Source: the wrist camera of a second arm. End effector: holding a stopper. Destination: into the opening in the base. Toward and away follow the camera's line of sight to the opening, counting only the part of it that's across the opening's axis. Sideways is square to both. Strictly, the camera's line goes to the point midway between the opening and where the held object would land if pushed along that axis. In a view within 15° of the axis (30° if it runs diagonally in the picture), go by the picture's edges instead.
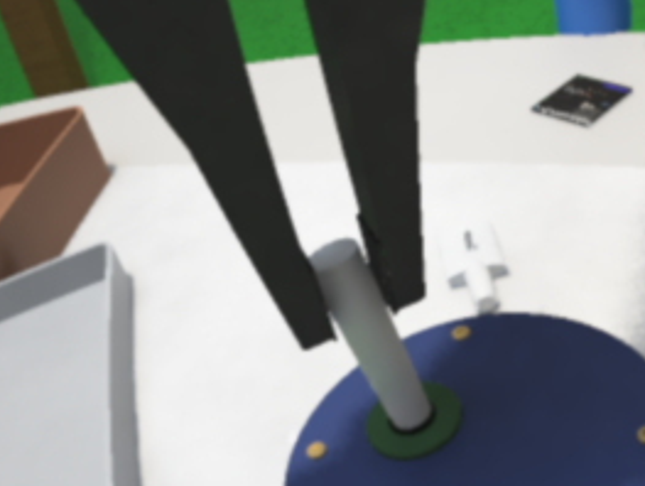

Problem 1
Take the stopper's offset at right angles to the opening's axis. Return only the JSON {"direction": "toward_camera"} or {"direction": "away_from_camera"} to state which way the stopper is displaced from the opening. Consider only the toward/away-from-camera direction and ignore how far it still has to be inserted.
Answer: {"direction": "toward_camera"}

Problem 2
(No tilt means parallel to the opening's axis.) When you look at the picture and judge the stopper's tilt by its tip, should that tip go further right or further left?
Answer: The tip should go further left.

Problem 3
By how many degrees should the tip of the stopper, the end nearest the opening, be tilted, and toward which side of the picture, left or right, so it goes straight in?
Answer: 5° to the left

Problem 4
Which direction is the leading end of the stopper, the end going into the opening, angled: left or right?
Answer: right

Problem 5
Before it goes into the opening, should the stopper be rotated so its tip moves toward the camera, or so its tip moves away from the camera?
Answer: It should be rotated so its tip moves away from the camera.
